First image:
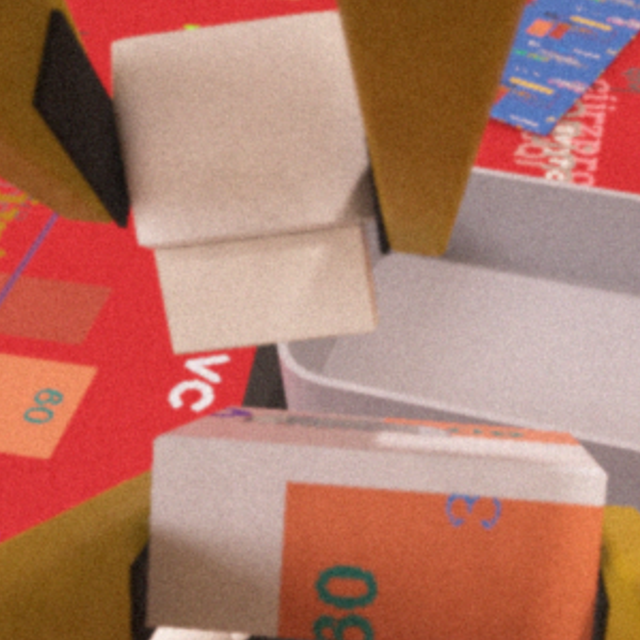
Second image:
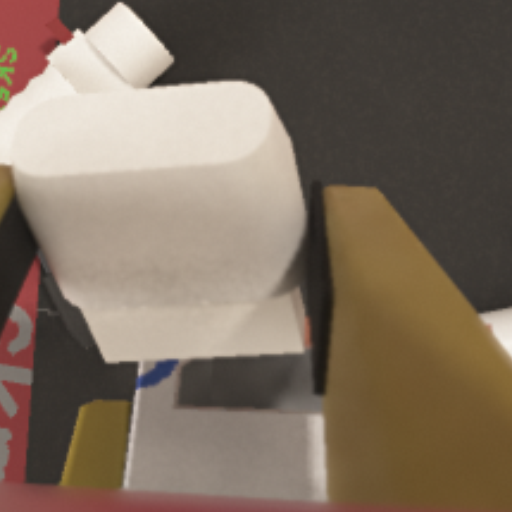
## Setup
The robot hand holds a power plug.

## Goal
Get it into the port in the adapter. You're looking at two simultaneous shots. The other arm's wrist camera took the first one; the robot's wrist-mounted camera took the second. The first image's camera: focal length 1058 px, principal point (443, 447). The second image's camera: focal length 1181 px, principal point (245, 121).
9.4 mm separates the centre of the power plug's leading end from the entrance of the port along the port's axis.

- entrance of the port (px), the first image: (349, 424)
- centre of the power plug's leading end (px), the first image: (281, 336)
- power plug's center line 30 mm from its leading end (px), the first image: (235, 54)
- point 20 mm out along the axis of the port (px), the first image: (361, 246)
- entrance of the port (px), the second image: (276, 378)
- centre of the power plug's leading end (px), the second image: (207, 325)
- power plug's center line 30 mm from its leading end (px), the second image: (145, 145)
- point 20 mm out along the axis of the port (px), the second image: (284, 255)
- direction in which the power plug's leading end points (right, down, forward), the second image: [0.17, 0.68, 0.71]
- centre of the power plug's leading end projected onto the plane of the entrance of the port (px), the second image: (206, 380)
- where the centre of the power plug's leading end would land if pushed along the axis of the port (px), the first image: (276, 419)
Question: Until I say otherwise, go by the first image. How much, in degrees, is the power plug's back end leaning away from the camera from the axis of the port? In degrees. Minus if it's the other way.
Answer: -7
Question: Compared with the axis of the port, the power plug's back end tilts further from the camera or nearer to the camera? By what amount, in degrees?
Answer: nearer, 7°
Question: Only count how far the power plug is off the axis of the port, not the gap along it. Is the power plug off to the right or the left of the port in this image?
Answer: The left
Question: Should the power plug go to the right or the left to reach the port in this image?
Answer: The right
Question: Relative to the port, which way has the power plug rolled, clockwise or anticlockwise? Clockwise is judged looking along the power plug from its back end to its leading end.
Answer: clockwise
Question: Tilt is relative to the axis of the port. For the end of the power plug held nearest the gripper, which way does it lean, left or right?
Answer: left
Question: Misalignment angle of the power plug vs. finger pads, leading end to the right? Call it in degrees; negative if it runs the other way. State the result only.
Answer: 12
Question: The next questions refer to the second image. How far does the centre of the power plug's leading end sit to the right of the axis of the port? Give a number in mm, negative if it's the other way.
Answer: -8.2
